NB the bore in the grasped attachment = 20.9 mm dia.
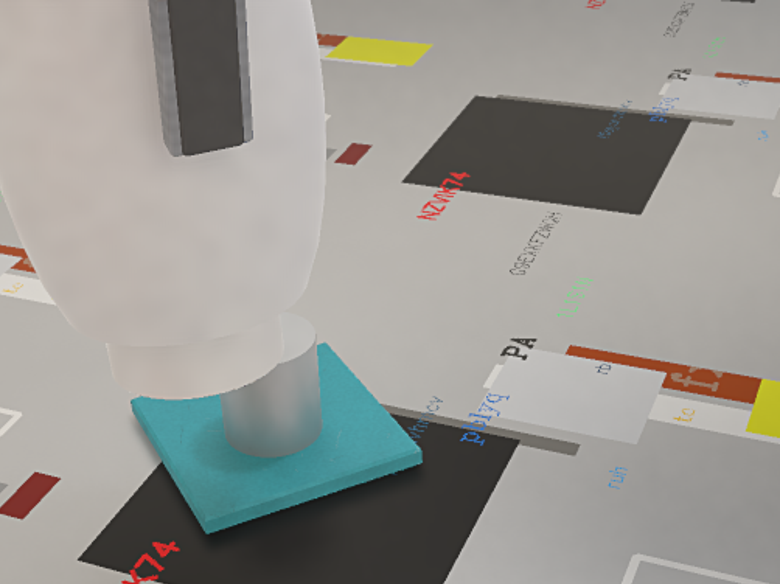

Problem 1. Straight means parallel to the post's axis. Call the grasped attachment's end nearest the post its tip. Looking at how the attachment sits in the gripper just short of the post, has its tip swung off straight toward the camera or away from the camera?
Its tip has swung 7° toward the camera.
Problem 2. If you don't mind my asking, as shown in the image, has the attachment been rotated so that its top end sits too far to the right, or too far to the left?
Its top end sits 2° too far to the left.
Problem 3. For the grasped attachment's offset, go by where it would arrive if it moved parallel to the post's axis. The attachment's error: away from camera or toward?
Toward the camera.
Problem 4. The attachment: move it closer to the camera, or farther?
Farther
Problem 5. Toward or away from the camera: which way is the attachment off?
Toward the camera
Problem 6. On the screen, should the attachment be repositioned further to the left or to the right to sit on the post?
It should be repositioned further to the right.
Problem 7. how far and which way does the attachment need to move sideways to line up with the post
13 mm right
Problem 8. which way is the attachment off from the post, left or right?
left
